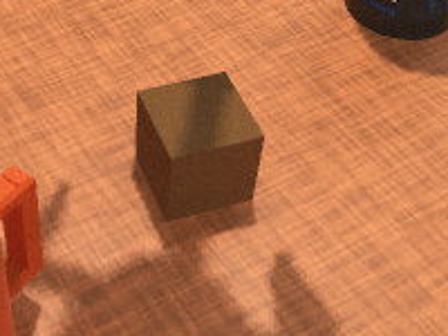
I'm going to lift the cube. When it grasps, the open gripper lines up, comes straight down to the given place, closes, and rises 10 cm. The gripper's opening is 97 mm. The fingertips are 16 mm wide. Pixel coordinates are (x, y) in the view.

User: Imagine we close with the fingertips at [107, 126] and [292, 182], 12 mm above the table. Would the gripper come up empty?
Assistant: No.
